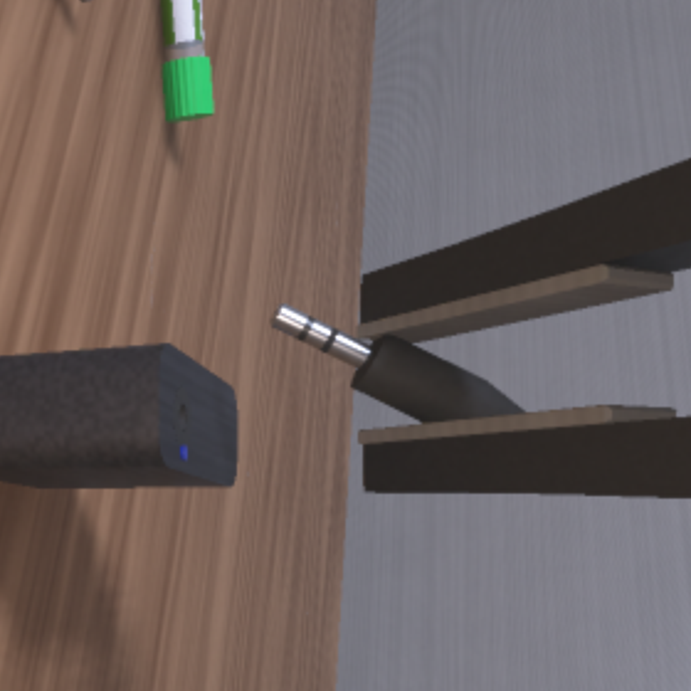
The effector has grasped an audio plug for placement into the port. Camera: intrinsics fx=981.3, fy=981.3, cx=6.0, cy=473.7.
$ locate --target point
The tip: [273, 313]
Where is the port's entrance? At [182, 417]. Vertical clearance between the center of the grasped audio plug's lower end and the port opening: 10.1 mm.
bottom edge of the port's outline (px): [183, 431]
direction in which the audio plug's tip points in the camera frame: [-0.88, -0.46, 0.09]
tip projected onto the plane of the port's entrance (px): [201, 319]
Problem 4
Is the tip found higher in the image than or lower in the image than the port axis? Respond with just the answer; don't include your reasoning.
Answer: higher
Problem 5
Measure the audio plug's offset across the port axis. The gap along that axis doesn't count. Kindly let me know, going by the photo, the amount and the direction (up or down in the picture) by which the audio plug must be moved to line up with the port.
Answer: Down, 13 mm
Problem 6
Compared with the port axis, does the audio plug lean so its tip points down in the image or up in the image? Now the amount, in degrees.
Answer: up, 30°
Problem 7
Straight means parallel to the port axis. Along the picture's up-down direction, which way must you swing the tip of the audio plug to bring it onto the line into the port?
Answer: Downward
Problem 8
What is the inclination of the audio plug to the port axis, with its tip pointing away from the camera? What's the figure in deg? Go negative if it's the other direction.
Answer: -18
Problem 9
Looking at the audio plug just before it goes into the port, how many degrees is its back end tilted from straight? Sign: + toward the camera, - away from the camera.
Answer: -18°
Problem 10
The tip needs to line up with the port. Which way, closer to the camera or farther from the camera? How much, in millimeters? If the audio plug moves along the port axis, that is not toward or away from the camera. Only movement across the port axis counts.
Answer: closer, 11 mm
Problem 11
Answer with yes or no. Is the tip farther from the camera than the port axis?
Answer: yes
